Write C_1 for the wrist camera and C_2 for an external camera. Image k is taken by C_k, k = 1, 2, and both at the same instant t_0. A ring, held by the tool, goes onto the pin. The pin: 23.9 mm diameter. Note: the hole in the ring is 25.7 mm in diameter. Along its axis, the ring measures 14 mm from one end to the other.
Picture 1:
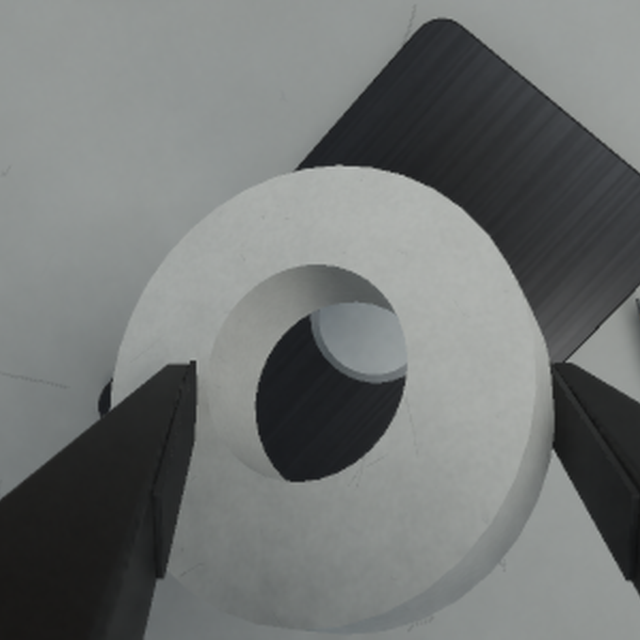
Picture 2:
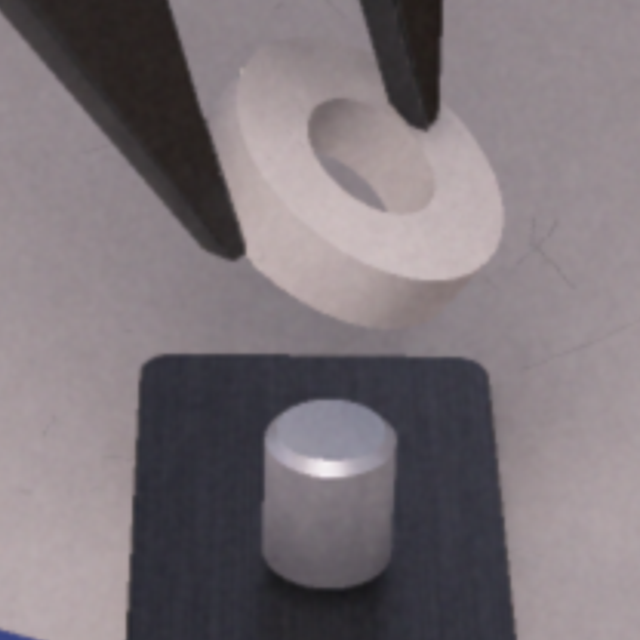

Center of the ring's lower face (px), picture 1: (343, 396)
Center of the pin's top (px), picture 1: (371, 321)
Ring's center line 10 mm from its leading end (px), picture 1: (315, 375)
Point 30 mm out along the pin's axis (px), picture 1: (348, 360)
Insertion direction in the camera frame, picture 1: [0.22, 0.03, 0.97]
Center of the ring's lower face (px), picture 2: (329, 206)
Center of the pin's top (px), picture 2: (331, 430)
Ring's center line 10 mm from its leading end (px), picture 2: (359, 170)
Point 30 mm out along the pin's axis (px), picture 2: (335, 290)
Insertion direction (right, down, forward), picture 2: [-0.02, 0.86, 0.51]
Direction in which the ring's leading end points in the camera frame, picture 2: [-0.50, 0.62, 0.61]
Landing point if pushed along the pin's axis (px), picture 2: (322, 433)
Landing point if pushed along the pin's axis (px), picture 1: (381, 322)

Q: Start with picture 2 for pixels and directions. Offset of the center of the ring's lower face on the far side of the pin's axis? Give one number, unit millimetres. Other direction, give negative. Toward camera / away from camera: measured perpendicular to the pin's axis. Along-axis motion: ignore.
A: -1

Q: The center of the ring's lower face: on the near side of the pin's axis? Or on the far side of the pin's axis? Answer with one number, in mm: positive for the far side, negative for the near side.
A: -1

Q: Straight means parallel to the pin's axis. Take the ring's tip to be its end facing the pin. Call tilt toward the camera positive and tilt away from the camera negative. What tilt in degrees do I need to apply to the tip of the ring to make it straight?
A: +12.8°

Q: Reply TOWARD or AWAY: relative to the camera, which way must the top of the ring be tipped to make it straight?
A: AWAY

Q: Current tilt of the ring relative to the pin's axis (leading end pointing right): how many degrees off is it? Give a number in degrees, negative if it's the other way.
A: -29.3

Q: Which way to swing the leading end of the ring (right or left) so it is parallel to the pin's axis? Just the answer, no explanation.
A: Right
